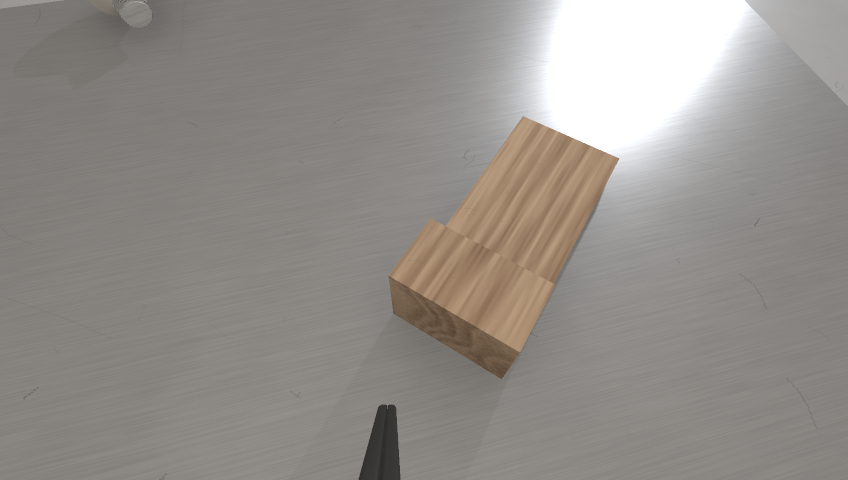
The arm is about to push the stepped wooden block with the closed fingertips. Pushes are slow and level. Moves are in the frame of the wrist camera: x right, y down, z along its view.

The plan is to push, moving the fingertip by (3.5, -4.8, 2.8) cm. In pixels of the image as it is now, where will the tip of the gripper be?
(483, 261)

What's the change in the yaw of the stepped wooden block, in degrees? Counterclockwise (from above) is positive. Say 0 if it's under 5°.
0

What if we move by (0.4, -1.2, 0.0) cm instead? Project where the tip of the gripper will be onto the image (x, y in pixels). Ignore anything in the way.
(398, 376)

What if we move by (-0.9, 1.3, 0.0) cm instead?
(358, 452)

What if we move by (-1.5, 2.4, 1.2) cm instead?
(348, 469)

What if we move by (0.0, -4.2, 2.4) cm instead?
(392, 277)
